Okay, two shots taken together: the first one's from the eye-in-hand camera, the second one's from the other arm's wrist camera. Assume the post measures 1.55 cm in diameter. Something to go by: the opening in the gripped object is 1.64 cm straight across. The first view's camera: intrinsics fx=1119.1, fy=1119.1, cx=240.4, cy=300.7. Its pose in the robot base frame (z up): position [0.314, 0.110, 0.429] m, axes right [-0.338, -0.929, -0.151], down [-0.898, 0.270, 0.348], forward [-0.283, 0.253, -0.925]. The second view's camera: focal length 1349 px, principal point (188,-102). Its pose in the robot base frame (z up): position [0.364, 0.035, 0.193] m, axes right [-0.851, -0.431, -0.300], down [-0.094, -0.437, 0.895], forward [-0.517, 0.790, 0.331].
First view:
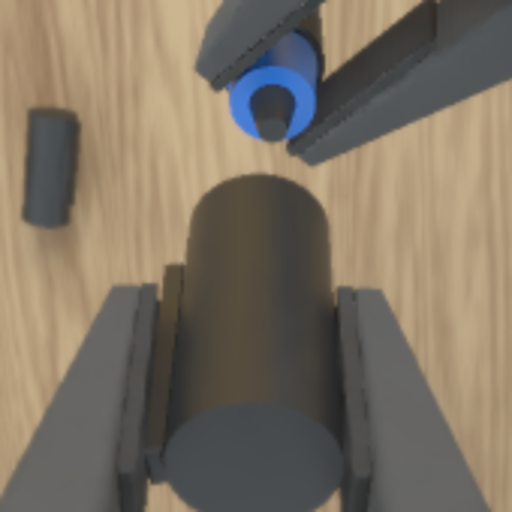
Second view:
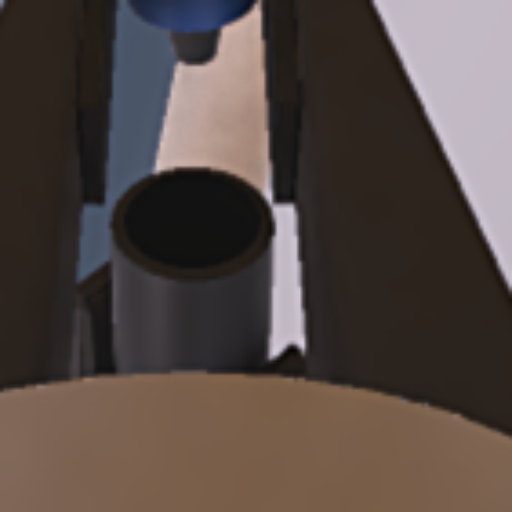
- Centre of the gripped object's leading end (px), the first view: (259,232)
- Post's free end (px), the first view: (272,130)
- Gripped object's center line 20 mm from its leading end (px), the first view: (256,323)
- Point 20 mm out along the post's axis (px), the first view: (273,206)
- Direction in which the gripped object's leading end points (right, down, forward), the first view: [0.03, -0.63, 0.78]
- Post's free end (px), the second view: (195,53)
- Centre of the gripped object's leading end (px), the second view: (192,219)
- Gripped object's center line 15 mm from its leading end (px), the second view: (192,311)
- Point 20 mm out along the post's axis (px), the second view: (201,192)
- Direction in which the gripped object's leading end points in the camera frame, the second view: [0.00, -0.88, -0.48]
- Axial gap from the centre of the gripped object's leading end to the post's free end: 2.6 cm
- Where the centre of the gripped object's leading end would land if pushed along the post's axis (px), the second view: (184,44)
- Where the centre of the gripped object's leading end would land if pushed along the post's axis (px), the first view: (259,132)

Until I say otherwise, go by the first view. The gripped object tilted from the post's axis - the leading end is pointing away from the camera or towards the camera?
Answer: Away

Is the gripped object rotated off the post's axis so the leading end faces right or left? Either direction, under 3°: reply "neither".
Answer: neither

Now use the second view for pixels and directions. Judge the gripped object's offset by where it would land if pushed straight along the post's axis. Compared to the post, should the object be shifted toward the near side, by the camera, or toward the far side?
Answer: Toward the near side, 2 mm.
